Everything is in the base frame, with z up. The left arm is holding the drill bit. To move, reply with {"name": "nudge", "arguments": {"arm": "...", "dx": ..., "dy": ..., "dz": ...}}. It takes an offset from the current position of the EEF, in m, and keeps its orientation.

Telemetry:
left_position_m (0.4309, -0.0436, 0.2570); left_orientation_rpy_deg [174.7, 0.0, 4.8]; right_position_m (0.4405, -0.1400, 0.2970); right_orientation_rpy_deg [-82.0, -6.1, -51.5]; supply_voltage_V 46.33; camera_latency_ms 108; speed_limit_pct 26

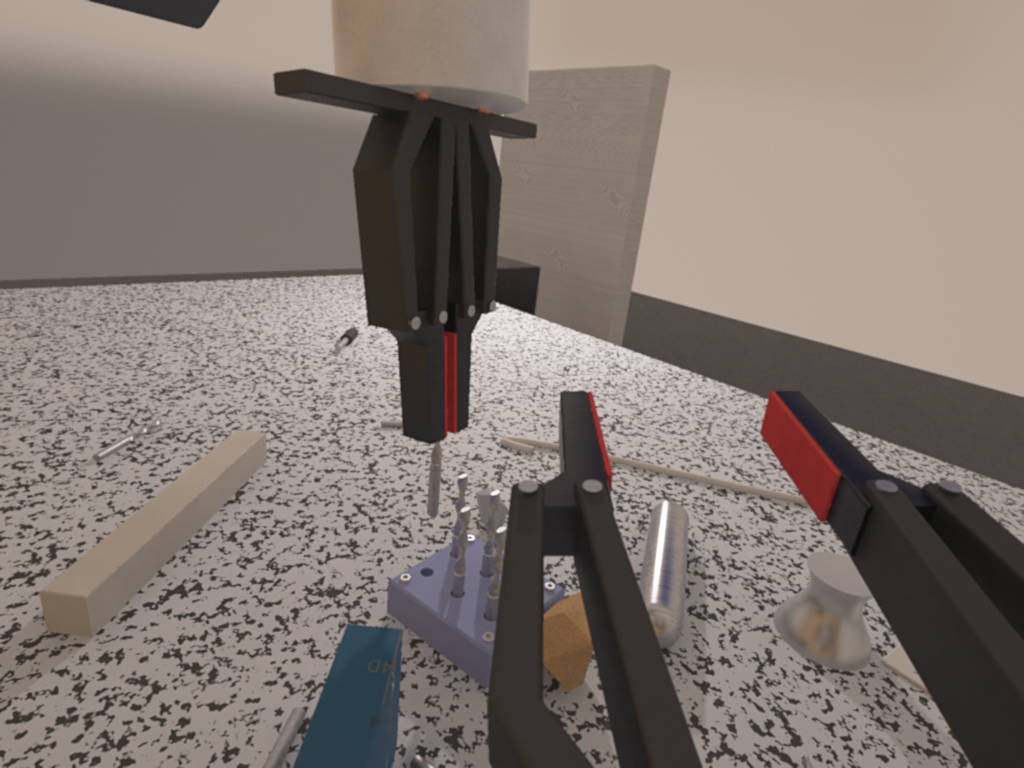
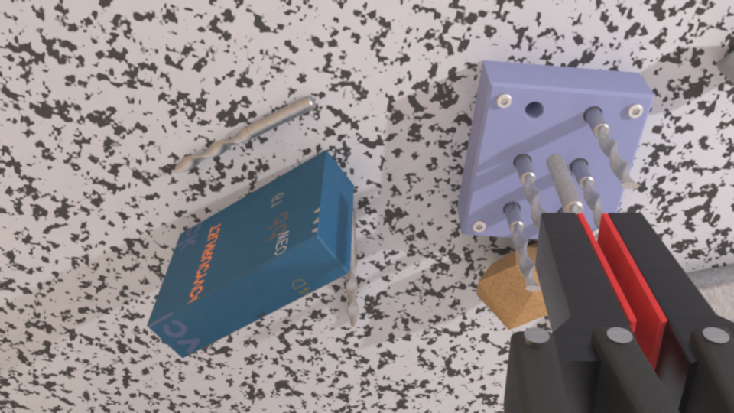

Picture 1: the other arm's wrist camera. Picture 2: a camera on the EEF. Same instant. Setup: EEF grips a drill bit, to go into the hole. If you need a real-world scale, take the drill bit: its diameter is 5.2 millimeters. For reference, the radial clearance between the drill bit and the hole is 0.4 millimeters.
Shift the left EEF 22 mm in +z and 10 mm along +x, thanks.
{"name": "nudge", "arguments": {"arm": "left", "dx": 0.0100, "dy": 0.0000, "dz": 0.0220}}
